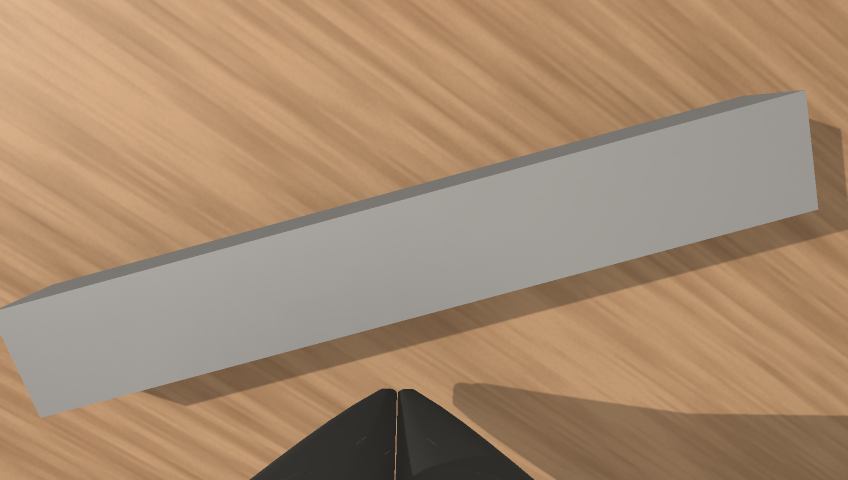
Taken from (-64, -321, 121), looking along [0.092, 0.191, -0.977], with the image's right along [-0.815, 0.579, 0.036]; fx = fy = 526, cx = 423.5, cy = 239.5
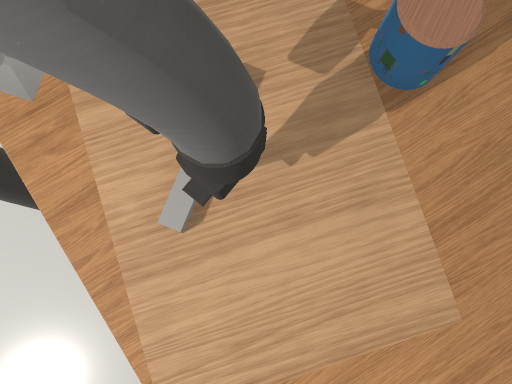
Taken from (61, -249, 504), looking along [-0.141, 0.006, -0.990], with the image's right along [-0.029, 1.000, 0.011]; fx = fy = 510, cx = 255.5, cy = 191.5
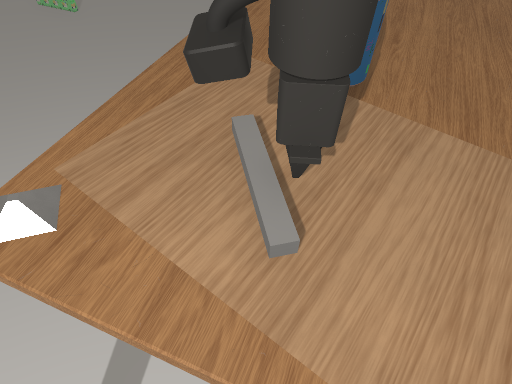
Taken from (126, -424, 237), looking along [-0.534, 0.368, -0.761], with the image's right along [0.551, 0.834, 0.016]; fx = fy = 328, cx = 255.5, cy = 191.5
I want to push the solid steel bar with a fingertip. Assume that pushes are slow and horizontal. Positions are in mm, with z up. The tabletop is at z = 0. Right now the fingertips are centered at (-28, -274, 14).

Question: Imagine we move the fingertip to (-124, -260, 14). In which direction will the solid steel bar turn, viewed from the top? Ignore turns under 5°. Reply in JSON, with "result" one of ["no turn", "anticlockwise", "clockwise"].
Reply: {"result": "no turn"}
